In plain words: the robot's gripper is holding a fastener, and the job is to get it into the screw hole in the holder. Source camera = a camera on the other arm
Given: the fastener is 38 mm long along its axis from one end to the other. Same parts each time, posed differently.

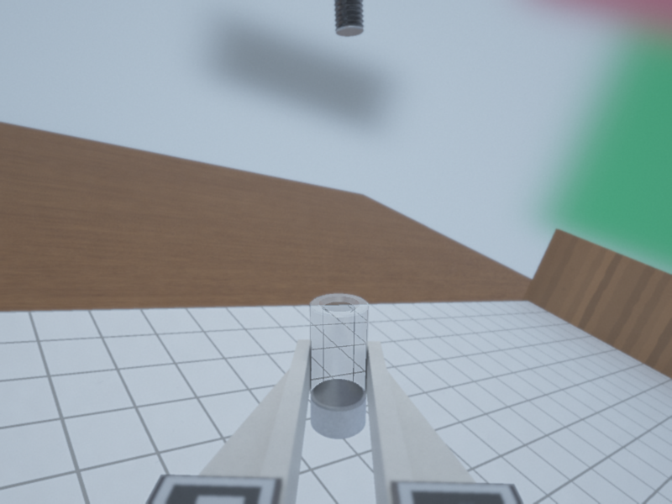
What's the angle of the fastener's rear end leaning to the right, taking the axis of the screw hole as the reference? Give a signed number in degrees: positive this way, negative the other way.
-2.9

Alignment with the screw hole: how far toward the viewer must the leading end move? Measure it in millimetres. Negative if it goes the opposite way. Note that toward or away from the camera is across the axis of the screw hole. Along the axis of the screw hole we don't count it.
0.6

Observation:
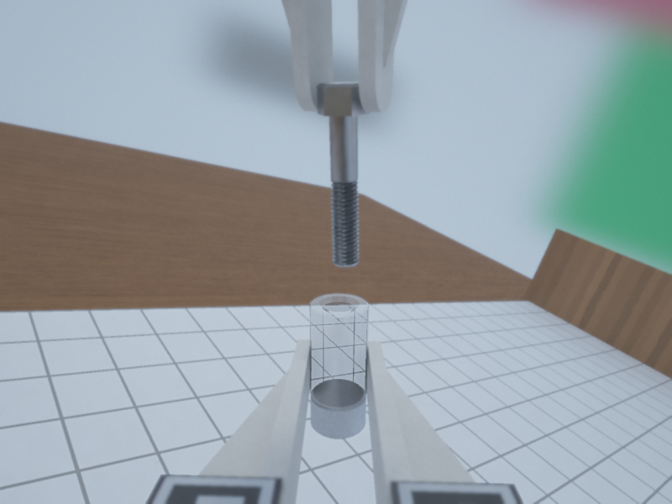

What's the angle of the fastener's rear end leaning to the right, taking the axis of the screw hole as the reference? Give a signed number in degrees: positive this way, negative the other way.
-1.6

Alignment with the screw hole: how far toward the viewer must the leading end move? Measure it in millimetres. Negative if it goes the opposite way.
-1.5
